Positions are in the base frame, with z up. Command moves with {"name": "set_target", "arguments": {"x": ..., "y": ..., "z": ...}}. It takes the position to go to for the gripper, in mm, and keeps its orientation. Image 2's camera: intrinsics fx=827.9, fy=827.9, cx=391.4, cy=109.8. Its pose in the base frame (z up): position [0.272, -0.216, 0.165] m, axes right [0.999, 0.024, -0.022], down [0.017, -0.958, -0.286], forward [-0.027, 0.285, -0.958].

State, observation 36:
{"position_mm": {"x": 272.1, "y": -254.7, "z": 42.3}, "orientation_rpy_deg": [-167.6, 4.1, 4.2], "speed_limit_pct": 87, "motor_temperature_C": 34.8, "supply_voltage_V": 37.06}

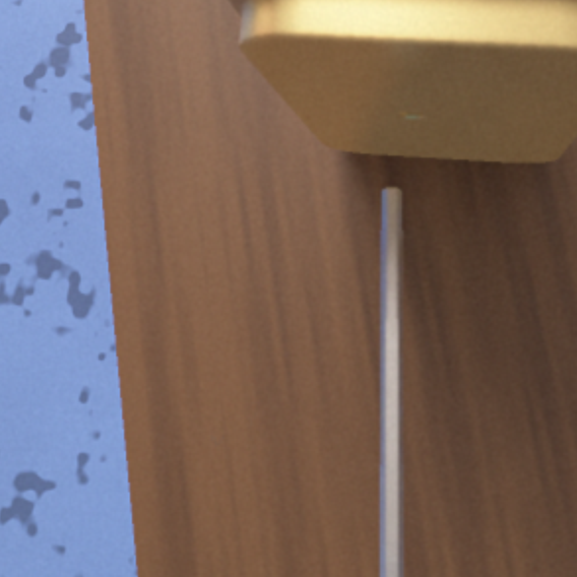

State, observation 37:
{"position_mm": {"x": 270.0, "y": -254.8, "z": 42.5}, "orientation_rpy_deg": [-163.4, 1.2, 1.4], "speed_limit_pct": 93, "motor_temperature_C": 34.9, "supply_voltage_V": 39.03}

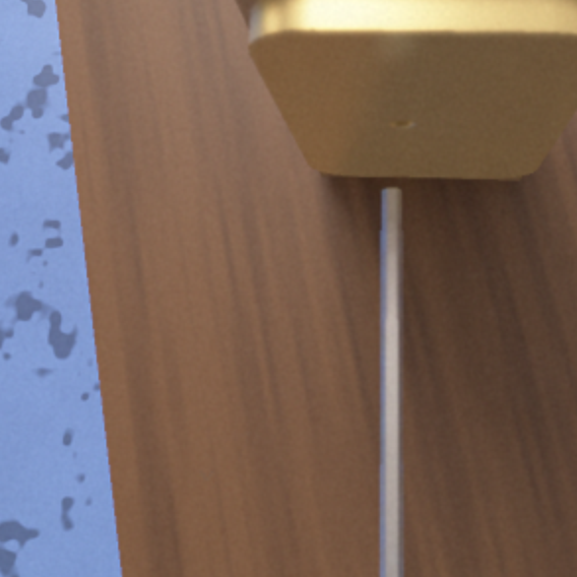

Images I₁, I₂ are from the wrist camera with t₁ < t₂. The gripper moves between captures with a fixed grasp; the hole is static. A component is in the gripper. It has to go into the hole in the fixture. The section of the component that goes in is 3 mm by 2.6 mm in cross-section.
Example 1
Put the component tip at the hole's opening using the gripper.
{"name": "set_target", "arguments": {"x": 271.3, "y": -244.2, "z": 40.6}}

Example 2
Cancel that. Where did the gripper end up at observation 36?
{"x": 272.1, "y": -254.7, "z": 42.3}
